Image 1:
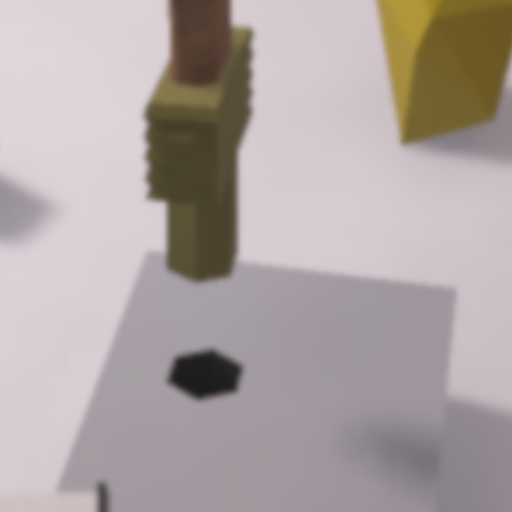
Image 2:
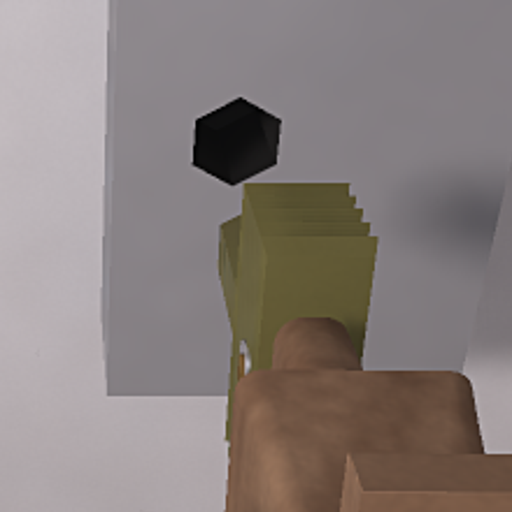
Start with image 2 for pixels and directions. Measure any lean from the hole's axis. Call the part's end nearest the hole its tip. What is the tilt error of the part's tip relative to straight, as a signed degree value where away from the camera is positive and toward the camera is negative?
+5.2°
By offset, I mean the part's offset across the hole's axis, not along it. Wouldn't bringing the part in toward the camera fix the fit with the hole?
Yes
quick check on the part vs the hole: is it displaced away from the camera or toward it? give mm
away from the camera, 2.3 mm
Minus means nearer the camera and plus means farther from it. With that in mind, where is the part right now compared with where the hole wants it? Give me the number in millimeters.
+2.3 mm
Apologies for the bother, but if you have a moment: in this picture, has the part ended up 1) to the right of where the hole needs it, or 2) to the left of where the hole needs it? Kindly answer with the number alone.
2
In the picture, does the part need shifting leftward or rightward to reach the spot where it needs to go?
It needs shifting rightward.
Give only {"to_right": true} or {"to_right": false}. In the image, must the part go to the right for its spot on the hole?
{"to_right": true}
